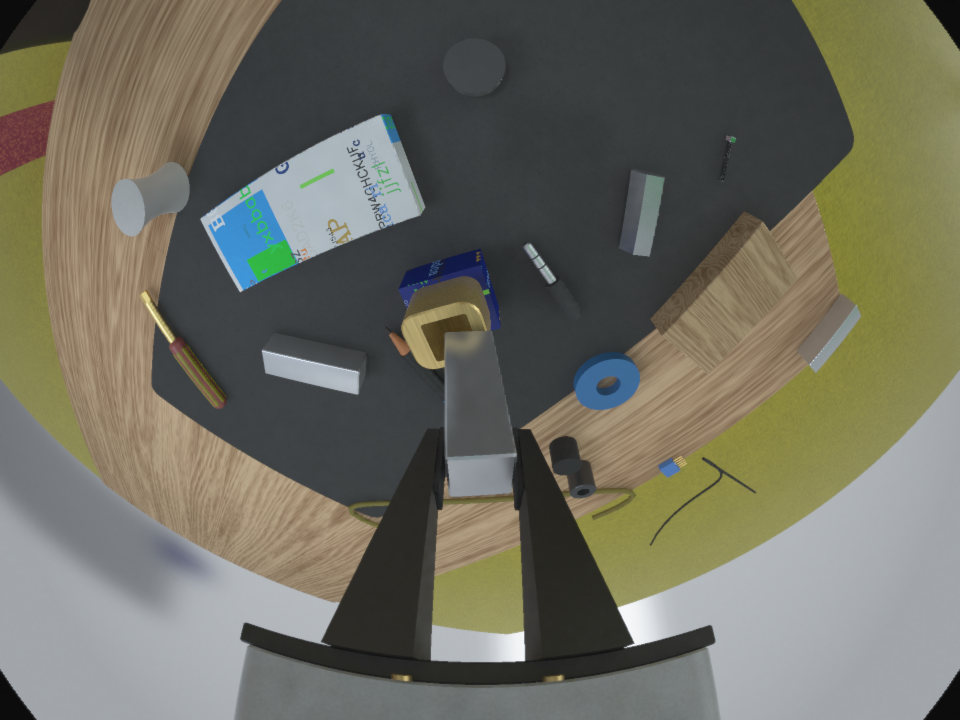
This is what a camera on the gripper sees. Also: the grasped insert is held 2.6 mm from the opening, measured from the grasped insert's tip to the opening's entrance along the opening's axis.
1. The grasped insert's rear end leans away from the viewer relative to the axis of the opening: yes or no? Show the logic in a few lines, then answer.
Leading end at (468, 350)
50 mm back along its center line: (475, 423)
If it were straight, that would be at (465, 426)
The difference has a component of 3.9 px toward the viewer
At about 1.72 px/mm, that's 3.9 / 1.72 = 2.3 mm
Its rear end leans asin(2.3 / 50) = 3° that way, so its leading end points away from the viewer
Answer: No
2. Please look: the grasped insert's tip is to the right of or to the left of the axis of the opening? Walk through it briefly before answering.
Leading end at (468, 350), opening at (450, 338)
Gap along the axis ≈ 2.6 mm
Pushed straight in, it lands at (468, 347)
Its miss has a component of 19.0 px to the right
Scale that way ≈ 2.01 px/mm
Offset = 19.0 / 2.01 = 9.5 mm
Answer: Right
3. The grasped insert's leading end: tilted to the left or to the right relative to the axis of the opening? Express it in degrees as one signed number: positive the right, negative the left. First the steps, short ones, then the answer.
Leading end at (468, 350)
50 mm back along its center line: (475, 423)
If it were straight, that would be at (465, 426)
The difference has a component of 9.8 px to the right
At about 2.59 px/mm, that's 9.8 / 2.59 = 3.8 mm
Its rear end leans asin(3.8 / 50) = 4° that way, so its leading end points to the left
Answer: -4
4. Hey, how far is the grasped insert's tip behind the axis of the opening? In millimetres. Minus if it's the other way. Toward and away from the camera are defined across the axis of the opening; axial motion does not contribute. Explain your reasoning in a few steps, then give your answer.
Leading end at (468, 350), opening at (450, 338)
Gap along the axis ≈ 2.6 mm
Pushed straight in, it lands at (468, 347)
Its miss has a component of 6.9 px away from the viewer
Scale that way ≈ 1.64 px/mm
Offset = 6.9 / 1.64 = 4.2 mm
Answer: 4.2
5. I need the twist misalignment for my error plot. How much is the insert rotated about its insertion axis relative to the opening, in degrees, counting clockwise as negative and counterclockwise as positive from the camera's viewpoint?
-17°
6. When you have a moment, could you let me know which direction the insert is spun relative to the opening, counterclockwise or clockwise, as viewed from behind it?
Clockwise
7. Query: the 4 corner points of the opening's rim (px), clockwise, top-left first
(419, 325), (465, 313), (480, 351), (436, 362)
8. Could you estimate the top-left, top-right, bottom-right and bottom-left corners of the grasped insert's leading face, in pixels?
(446, 332), (490, 331), (489, 366), (448, 368)
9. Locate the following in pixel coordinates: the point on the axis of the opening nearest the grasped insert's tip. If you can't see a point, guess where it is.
(450, 341)
